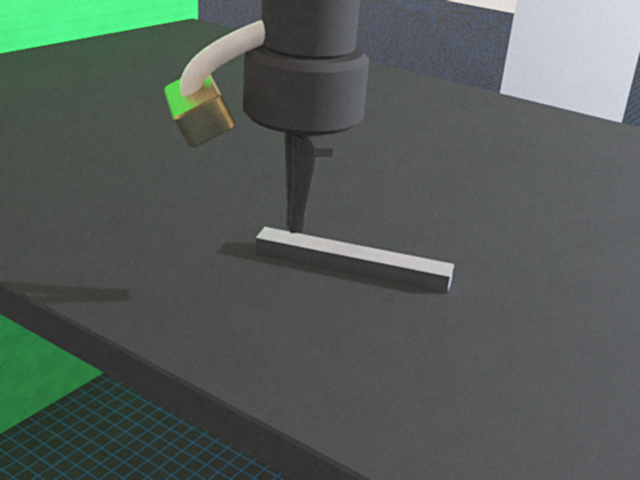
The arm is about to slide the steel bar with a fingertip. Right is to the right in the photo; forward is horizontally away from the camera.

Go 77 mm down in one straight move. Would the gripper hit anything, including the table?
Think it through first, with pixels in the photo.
Path of the gripper's tip: (294, 228) to (288, 321)
Height above the table: 56 mm to -21 mm
After 56 mm, a finger hits the table at (284, 297).
Answer: Yes
